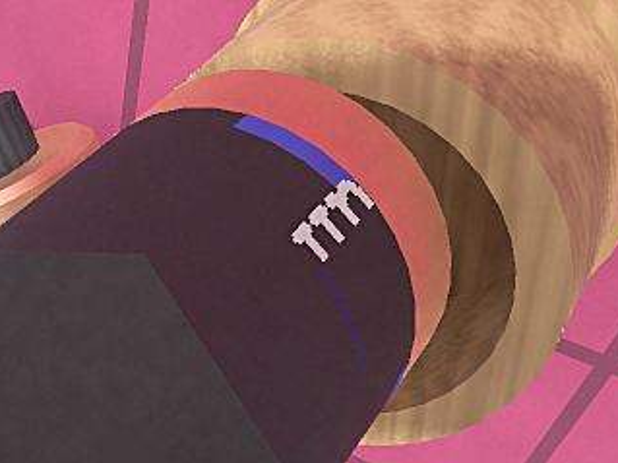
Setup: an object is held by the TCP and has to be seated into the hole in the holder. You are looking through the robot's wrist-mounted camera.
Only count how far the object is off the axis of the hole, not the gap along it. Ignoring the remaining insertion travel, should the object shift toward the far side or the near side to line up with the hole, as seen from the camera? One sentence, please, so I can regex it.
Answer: It should shift toward the far side.
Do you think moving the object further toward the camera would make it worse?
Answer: Yes
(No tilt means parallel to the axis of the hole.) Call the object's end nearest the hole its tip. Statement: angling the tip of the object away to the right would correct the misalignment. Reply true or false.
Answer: false
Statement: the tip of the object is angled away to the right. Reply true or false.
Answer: true
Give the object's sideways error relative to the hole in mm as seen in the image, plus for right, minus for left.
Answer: -6.8 mm
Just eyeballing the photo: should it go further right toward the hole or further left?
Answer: It should go further right.
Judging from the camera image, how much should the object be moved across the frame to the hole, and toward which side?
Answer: 6.8 mm toward the right
